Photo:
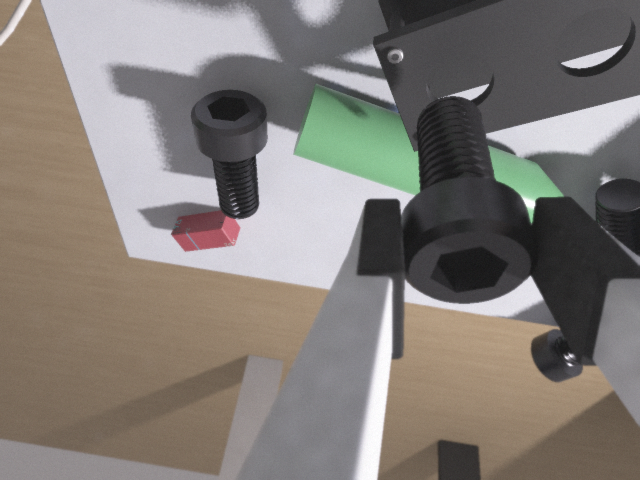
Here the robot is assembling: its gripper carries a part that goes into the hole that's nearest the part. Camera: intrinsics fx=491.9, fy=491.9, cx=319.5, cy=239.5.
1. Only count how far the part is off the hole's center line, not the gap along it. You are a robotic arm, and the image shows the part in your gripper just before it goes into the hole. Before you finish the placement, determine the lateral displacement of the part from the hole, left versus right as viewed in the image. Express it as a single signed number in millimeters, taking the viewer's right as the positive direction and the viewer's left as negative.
-4.2 mm
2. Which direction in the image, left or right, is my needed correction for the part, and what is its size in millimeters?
Right, 4.2 mm
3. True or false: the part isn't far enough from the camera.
False
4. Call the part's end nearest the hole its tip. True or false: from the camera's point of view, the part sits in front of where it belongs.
False
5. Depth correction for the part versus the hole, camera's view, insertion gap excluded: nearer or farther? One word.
nearer
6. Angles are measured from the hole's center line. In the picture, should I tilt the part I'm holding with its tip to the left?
No
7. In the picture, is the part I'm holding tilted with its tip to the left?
Yes
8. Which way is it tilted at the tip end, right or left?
left
